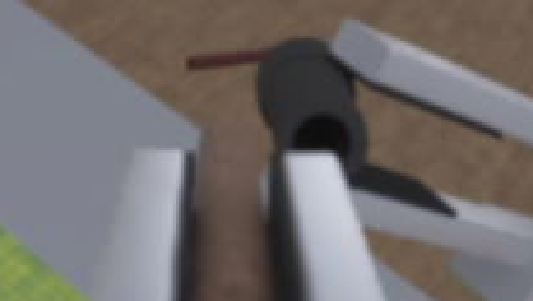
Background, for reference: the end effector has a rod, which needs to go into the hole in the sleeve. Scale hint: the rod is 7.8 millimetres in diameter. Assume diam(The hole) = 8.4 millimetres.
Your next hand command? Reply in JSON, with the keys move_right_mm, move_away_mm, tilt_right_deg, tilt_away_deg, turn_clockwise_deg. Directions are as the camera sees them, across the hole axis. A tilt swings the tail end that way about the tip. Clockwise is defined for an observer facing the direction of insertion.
{"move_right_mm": 12.8, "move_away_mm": 3.8, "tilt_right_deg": 0, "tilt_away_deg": 0, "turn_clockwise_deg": 0}
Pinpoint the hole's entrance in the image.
(322, 143)
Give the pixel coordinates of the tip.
(227, 139)
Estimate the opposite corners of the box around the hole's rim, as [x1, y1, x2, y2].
[292, 115, 351, 172]
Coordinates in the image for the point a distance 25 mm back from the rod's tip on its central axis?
(229, 196)
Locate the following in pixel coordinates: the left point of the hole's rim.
(292, 149)
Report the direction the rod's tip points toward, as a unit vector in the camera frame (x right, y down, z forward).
[-0.01, -0.35, 0.94]
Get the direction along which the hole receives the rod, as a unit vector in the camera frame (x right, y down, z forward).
[-0.01, -0.35, 0.94]
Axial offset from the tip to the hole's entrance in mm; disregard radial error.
2.8 mm
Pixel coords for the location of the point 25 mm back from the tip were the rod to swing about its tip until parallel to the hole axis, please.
(229, 196)
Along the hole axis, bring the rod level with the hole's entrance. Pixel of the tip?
(227, 134)
